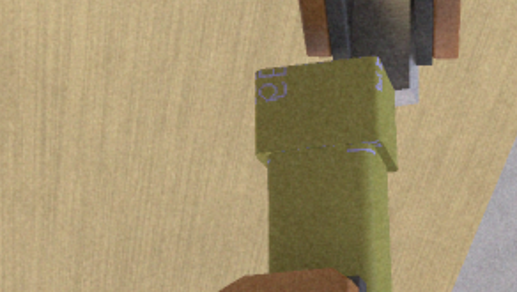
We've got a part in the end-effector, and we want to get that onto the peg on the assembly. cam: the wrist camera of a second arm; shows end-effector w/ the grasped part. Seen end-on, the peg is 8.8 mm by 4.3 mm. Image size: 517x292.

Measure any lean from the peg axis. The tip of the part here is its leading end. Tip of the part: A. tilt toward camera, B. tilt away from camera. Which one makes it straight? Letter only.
B
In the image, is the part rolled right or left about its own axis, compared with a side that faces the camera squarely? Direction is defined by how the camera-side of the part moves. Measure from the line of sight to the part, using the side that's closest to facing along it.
left
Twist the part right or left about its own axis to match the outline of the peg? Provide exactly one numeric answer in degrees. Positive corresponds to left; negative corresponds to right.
6
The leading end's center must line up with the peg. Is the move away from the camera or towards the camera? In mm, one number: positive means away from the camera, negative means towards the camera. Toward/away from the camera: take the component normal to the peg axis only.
6.6
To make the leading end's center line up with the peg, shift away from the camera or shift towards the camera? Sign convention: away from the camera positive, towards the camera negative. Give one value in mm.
6.6
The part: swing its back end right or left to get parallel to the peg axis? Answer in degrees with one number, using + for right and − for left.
-3
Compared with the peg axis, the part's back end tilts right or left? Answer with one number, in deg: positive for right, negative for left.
3
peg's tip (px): (383, 100)
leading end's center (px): (326, 80)
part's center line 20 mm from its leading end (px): (330, 224)
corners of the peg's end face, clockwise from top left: (348, 97), (409, 88), (418, 103), (358, 111)
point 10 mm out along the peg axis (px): (383, 165)
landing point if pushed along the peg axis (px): (326, 74)
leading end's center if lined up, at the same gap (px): (383, 106)
